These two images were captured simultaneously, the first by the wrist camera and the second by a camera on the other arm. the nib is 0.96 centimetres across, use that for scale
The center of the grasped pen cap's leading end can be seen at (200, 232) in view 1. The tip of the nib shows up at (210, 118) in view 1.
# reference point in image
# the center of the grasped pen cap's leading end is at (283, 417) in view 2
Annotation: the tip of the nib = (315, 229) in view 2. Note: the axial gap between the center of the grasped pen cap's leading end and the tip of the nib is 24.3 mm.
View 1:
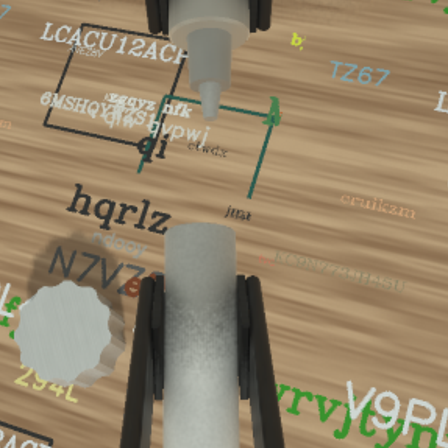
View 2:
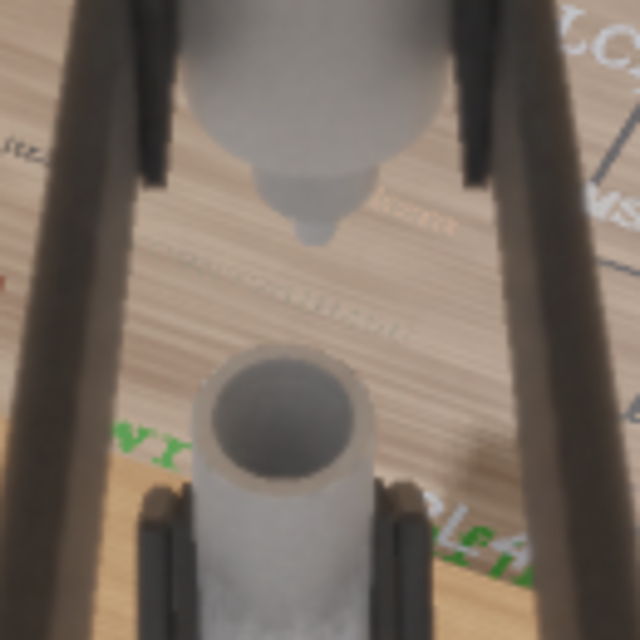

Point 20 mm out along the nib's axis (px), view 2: (315, 378)
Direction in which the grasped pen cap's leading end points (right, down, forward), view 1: [0.00, -0.96, 0.28]

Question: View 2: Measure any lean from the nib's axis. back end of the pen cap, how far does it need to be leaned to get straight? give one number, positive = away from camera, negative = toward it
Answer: +5°

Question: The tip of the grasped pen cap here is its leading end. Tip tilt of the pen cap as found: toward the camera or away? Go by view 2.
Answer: As found, the tip is tilted 5° away from the camera.
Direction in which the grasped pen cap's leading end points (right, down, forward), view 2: [0.00, -0.77, -0.64]
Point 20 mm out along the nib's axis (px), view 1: (212, 212)

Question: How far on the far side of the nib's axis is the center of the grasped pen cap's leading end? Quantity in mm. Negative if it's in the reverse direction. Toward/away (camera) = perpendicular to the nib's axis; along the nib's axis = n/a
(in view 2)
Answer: -0.8
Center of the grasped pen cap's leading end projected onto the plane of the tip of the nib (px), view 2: (280, 239)
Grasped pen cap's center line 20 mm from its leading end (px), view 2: (284, 562)
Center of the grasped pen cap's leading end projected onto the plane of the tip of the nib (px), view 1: (198, 117)

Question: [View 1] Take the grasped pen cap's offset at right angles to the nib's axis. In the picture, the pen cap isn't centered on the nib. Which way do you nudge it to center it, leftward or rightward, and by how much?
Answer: Rightward, 2.4 mm

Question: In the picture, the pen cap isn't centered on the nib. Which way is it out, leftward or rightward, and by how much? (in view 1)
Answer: Leftward, 2.4 mm

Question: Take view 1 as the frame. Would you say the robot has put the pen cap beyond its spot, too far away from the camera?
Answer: No
